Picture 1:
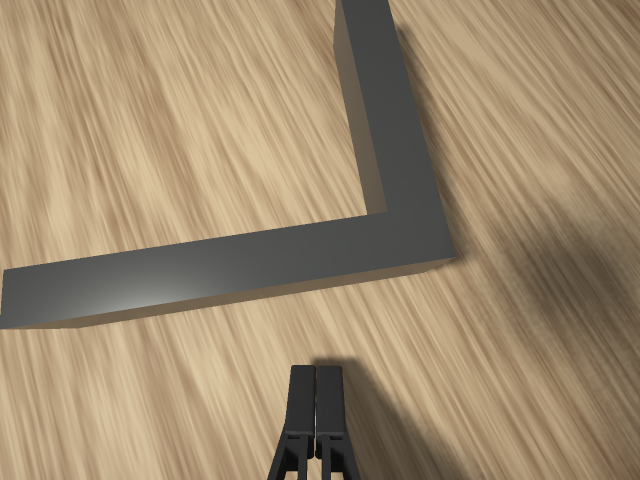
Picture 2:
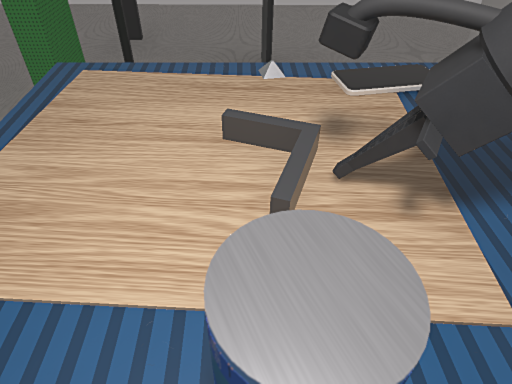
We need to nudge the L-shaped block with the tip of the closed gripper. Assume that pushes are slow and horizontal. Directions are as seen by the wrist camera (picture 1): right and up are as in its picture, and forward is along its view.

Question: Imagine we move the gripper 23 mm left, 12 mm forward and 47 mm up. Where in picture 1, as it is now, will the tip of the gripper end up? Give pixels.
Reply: (248, 222)

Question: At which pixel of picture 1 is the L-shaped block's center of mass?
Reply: (302, 199)

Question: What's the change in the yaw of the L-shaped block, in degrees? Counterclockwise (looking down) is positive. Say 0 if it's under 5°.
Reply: -18

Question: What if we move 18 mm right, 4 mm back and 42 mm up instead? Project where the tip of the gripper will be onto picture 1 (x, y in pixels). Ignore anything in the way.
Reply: (377, 237)
